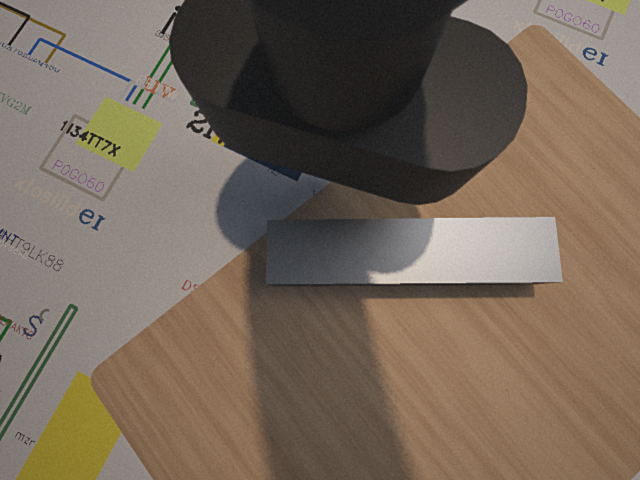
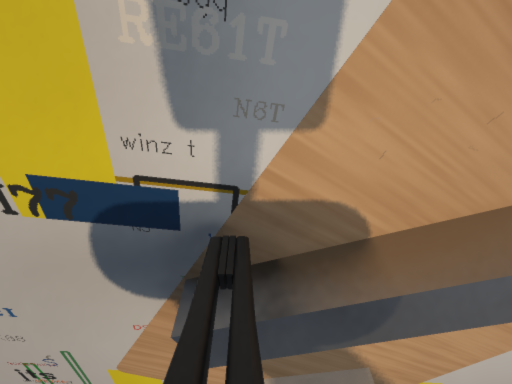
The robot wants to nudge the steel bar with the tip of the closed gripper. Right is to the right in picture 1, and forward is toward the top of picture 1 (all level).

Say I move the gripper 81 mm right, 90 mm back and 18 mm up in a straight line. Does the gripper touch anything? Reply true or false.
true
